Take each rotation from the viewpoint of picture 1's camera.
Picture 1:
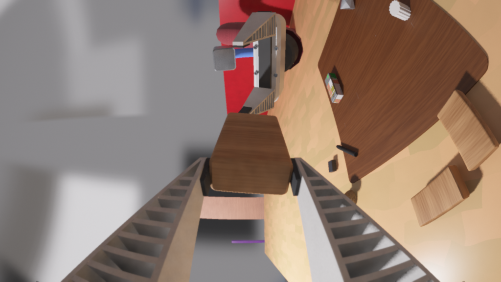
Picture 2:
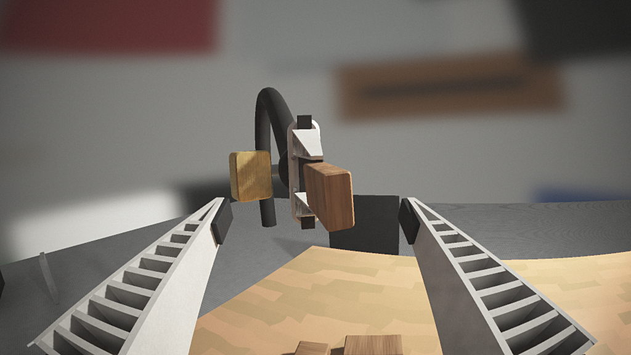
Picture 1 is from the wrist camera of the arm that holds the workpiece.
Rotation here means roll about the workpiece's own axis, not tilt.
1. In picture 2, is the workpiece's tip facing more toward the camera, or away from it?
toward
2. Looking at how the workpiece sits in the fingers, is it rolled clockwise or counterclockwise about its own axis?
clockwise
